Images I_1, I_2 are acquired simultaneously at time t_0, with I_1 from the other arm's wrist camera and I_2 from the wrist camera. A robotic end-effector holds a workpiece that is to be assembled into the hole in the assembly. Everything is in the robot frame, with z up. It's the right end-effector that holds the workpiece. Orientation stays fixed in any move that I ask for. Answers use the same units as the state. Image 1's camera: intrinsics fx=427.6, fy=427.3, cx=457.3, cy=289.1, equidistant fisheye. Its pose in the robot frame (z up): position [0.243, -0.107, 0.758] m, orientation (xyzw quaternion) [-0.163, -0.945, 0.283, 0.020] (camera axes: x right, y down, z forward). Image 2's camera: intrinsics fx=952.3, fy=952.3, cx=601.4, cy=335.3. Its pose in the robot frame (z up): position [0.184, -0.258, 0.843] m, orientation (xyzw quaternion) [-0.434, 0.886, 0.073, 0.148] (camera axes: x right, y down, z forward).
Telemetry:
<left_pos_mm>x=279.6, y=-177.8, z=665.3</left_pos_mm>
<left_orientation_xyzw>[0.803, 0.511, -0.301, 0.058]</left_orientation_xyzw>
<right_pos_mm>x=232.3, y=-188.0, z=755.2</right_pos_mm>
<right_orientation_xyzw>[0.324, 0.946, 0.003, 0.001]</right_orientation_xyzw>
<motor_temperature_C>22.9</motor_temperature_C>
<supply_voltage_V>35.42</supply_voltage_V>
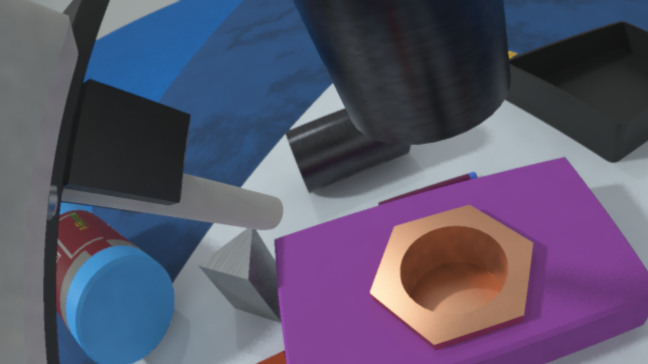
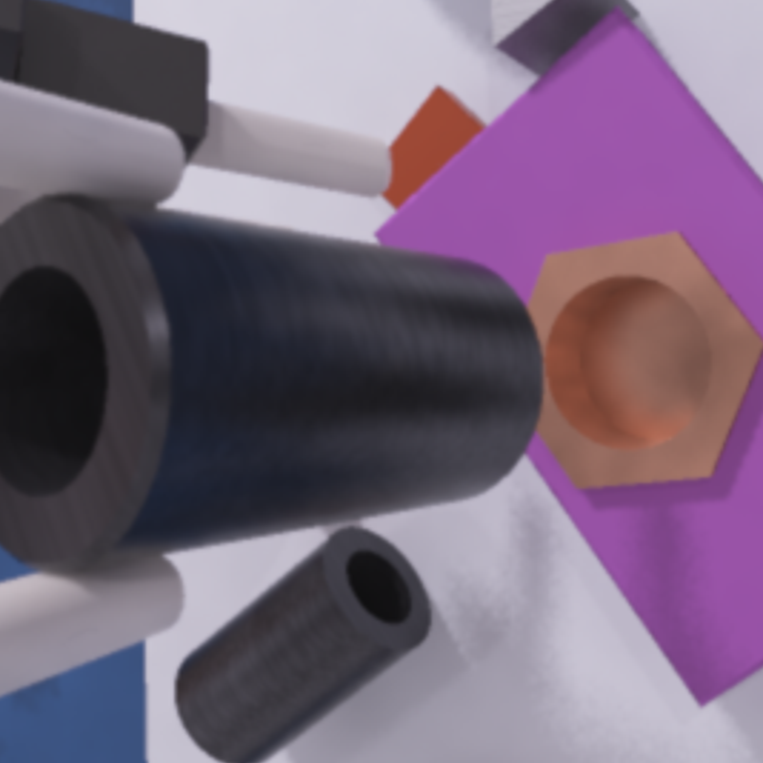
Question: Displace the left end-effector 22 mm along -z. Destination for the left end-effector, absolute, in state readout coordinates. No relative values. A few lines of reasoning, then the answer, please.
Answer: Now at x=279.6, y=-177.8, z=665.3
Move by x=0.0, y=0.0, z=-22.0
x: 279.6 + 0.0 = 279.6
y: -177.8 + 0.0 = -177.8
z: 665.3 - 22.0 = 643.3
So: x=279.6, y=-177.8, z=643.3
